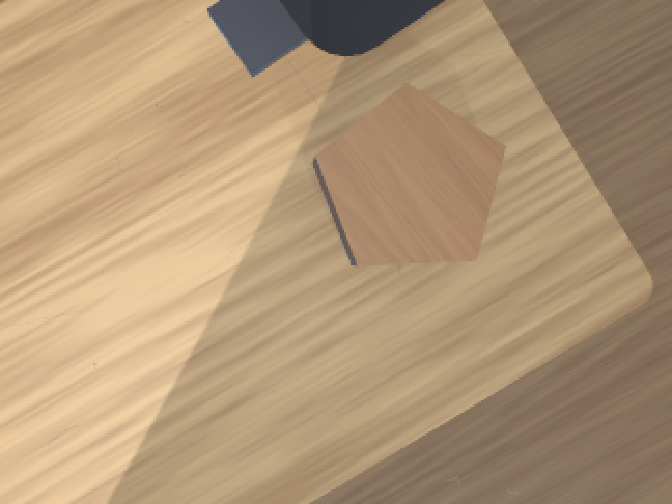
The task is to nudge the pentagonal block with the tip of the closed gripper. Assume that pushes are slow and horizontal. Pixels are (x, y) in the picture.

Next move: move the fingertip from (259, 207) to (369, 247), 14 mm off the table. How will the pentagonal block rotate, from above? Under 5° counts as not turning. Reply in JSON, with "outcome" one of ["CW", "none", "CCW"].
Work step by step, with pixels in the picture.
In the picture, it goes mostly right.
The center of mass is at (406, 184).
The push's line passes below the center of mass.
Pushing right, below the center of mass, turns it counterclockwise.
Answer: {"outcome": "CCW"}
